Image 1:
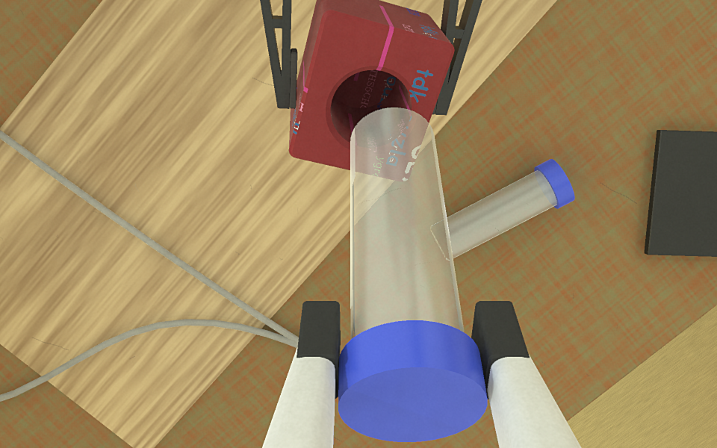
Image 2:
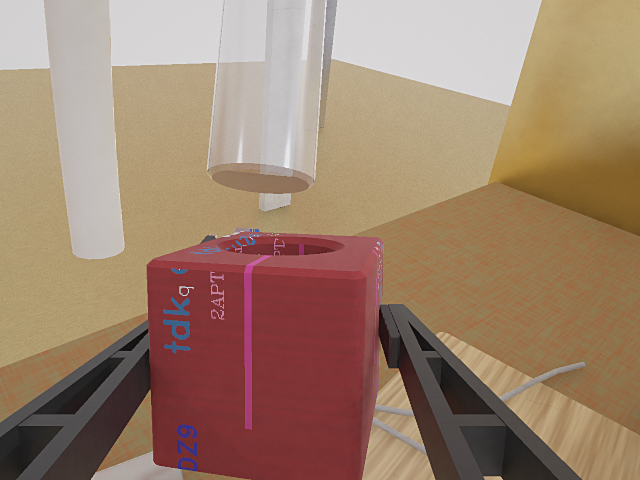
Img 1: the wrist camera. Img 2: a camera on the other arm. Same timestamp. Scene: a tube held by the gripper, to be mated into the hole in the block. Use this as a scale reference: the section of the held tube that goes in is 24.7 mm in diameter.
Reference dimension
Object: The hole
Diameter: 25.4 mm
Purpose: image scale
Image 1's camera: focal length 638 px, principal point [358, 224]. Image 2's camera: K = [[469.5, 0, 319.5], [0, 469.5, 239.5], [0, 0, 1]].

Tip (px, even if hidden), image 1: [392, 140]
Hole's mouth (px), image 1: [371, 111]
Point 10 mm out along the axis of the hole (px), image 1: [375, 123]
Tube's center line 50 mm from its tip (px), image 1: [402, 269]
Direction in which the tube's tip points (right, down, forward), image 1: [-0.01, -0.71, 0.70]
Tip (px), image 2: [261, 182]
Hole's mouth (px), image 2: [281, 244]
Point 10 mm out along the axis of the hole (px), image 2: [281, 200]
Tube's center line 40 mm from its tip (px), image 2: [273, 20]
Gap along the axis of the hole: 13.8 mm
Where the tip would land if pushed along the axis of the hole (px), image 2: [261, 242]
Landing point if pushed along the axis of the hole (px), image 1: [386, 123]
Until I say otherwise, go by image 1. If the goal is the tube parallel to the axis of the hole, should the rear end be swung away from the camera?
No
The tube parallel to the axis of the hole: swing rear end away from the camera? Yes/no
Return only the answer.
No
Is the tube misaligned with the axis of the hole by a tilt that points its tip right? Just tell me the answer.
Yes
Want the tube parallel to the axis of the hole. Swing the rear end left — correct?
No
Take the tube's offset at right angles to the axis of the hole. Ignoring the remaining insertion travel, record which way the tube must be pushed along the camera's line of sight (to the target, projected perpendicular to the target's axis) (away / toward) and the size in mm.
Toward, 5.0 mm
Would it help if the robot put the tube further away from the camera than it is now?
No
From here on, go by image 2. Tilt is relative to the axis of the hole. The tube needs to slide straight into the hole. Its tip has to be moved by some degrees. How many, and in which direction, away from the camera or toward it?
15 degrees, away from the camera.
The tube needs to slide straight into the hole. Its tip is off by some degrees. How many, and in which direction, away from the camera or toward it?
15 degrees, toward the camera.
